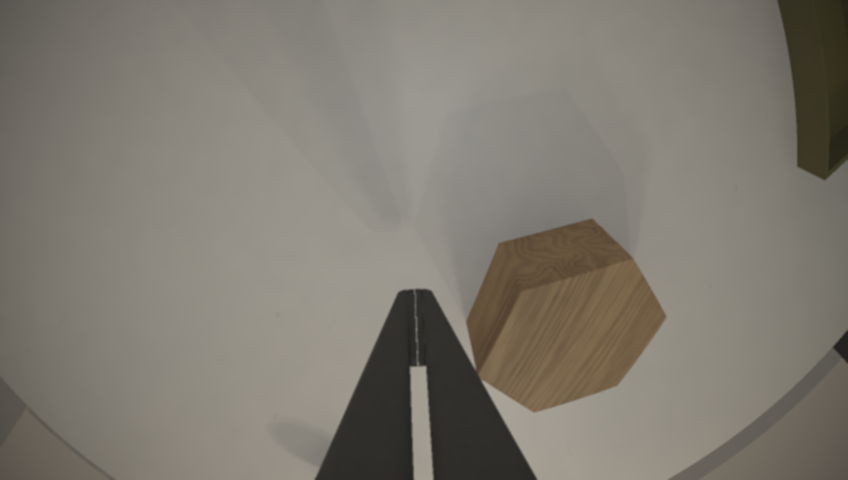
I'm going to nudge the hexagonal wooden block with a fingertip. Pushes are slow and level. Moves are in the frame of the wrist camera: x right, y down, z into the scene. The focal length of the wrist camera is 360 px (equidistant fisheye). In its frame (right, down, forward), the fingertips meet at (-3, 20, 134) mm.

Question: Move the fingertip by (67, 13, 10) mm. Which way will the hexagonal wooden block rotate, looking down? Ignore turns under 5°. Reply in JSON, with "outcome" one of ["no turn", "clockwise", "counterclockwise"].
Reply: {"outcome": "no turn"}
